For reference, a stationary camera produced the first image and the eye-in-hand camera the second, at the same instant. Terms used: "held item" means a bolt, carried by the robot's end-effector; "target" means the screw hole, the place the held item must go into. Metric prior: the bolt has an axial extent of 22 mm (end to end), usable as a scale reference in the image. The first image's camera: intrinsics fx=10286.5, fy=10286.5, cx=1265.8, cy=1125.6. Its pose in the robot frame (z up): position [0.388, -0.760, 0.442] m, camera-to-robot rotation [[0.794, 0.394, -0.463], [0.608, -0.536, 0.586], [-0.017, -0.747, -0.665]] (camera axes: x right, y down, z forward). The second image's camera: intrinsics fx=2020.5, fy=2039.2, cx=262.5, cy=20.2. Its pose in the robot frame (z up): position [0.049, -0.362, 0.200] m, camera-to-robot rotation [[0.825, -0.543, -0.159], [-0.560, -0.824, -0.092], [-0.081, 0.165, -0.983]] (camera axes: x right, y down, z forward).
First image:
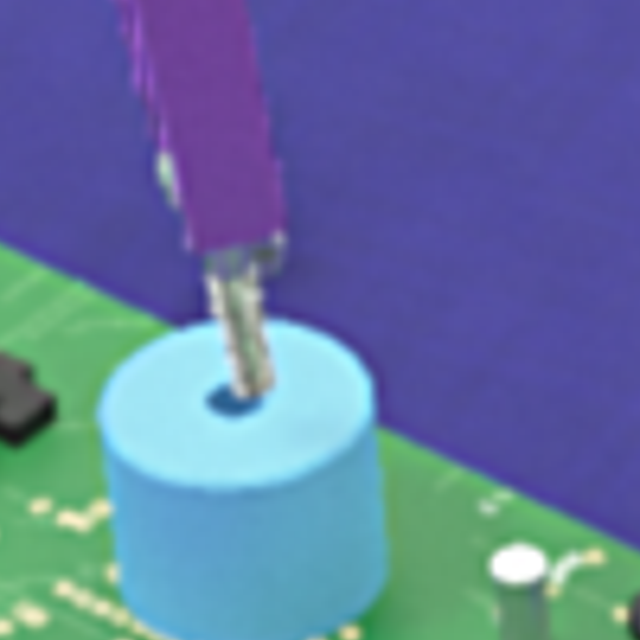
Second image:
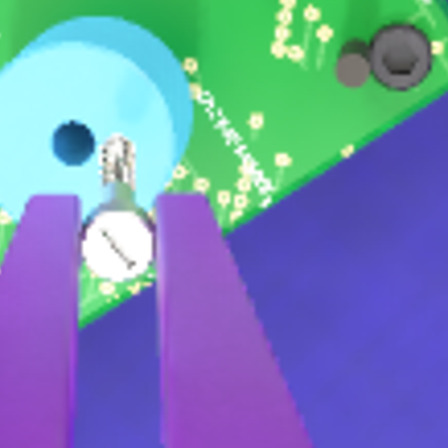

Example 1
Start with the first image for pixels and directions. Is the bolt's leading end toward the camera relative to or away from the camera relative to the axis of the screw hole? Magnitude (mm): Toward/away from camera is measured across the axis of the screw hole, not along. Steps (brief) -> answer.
The first image: tip at (255, 382), screw hole at (235, 399)
The second image: tip at (117, 150), screw hole at (73, 143)
Let g be the gap along the axis, d the offset away from the first image's camera, and s the offset to the right in the first image
s ≈ 1.4 mm
In the first image it looks 1.0 mm out along the axis: 0.8 g + 0.61 d = 1.0
In the second image it looks 3.4 mm across the axis (right is positive): -0.89 d - 0.45 s = 3.4
Solving: g = 4.7 mm, d = -4.5 mm
So: toward, 4.5 mm
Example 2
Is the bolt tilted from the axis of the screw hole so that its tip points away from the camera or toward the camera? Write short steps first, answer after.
Tip at (255, 382)
10 mm back along its center line: (231, 278)
If it were straight, that would be at (242, 259)
The difference has a component of 15.6 px toward the camera
At about 9.26 px/mm, that's 15.6 / 9.26 = 1.7 mm
Its rear end leans asin(1.7 / 10) = 10° that way, so its tip points away from the camera
So: away
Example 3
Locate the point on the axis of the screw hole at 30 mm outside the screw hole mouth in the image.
(196, 27)
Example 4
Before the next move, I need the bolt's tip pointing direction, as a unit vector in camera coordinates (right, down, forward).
[0.08, 0.61, 0.79]
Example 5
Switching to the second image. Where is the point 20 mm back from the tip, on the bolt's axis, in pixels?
(118, 239)
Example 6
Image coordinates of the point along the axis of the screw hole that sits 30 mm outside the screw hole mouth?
(2, 235)
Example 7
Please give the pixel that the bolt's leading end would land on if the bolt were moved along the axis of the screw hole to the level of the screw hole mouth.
(125, 138)
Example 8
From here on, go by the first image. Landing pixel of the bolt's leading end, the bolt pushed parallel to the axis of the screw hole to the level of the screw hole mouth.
(261, 439)
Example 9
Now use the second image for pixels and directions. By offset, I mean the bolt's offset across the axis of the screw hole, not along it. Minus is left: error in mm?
4.7 mm
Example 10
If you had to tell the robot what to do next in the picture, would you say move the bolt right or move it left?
I'd say move it left.
